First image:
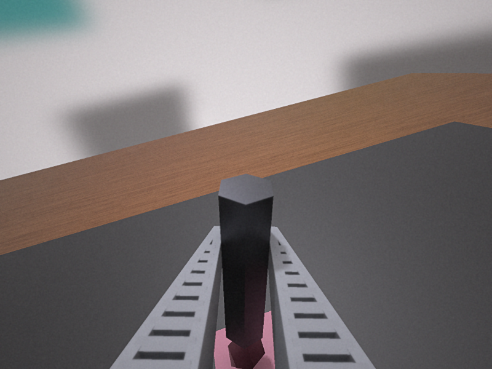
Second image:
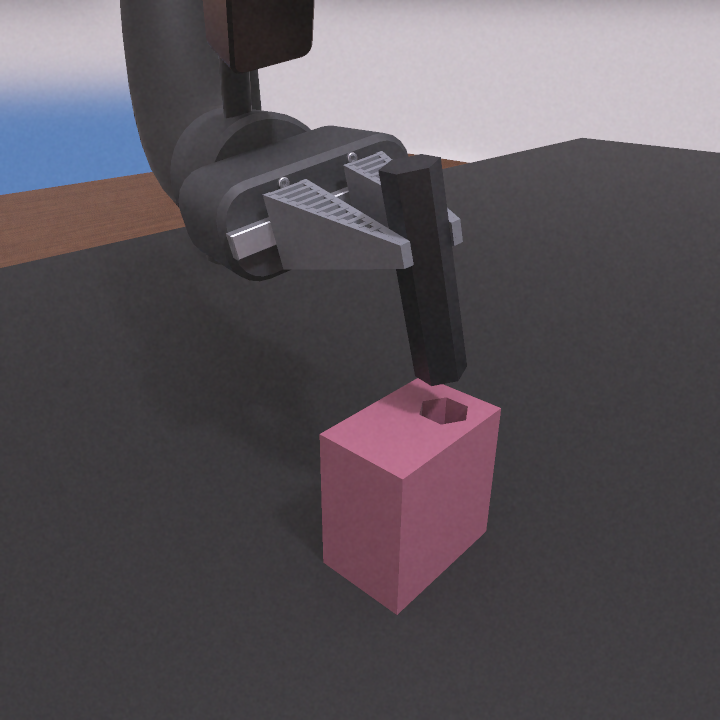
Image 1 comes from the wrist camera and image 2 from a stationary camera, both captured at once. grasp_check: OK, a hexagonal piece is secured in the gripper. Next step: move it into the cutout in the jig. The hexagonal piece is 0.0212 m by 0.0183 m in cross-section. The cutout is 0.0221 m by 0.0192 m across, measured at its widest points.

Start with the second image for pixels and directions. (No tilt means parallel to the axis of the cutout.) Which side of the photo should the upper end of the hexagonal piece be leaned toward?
The right.

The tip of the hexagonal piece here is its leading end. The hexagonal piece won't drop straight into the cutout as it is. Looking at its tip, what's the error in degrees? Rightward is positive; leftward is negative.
+10°

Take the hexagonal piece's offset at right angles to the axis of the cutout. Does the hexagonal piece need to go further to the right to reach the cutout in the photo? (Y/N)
Y

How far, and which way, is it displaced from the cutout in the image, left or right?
2 mm left

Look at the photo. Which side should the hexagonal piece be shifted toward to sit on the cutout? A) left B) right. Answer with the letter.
B

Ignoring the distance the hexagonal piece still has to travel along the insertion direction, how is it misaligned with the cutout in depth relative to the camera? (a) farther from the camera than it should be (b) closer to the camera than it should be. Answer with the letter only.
b

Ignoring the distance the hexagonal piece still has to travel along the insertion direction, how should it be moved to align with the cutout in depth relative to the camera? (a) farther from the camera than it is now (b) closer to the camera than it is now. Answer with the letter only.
a

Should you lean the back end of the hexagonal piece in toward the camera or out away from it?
away

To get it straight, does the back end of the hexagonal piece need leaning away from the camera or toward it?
Away from the camera

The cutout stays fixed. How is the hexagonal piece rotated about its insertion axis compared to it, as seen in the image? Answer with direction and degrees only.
clockwise 15 degrees

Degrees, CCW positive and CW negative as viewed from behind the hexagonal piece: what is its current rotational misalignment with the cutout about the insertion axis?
-15°
